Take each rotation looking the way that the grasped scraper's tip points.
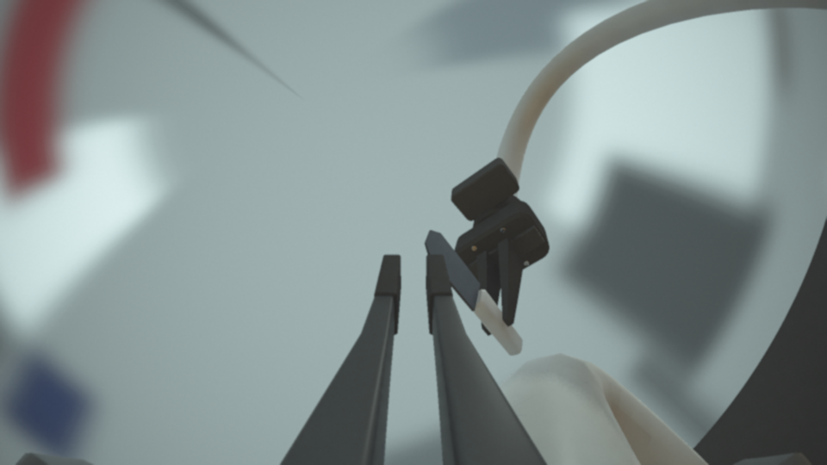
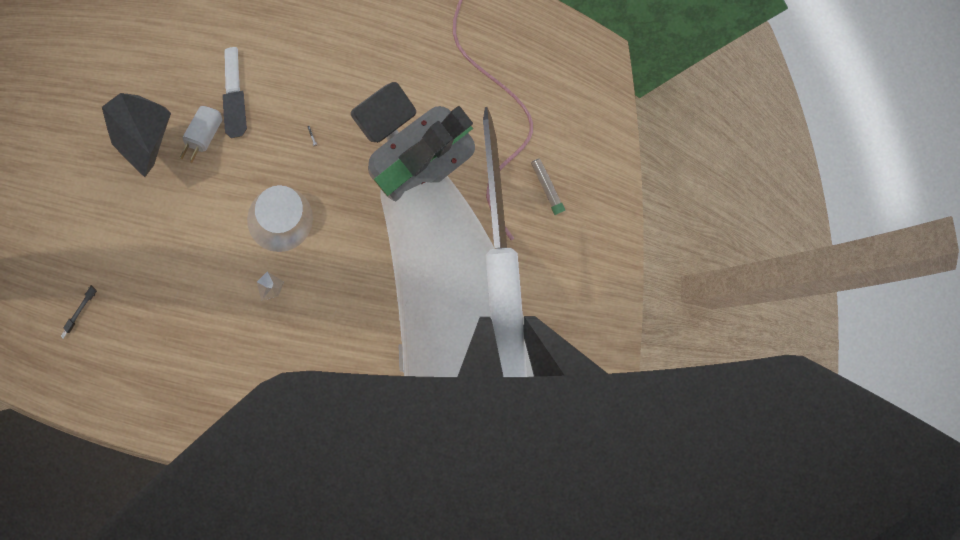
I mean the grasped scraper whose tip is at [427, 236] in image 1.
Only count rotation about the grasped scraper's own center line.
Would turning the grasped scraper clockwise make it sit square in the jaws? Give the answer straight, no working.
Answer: yes

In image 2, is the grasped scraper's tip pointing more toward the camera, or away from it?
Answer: away
